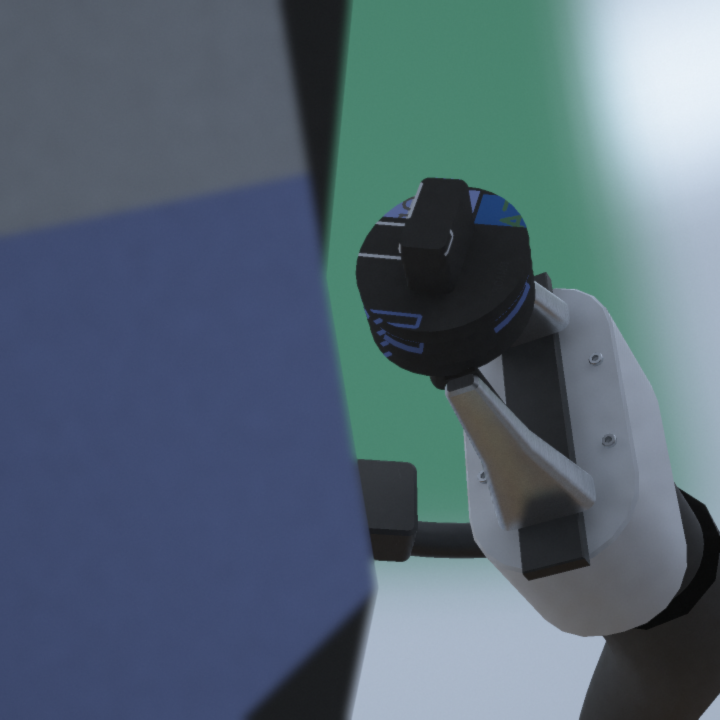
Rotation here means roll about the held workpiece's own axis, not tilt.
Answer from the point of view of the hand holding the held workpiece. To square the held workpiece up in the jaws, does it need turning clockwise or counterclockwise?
Clockwise
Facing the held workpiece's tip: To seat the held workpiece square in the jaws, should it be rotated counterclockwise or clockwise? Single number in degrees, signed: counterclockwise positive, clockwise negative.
17
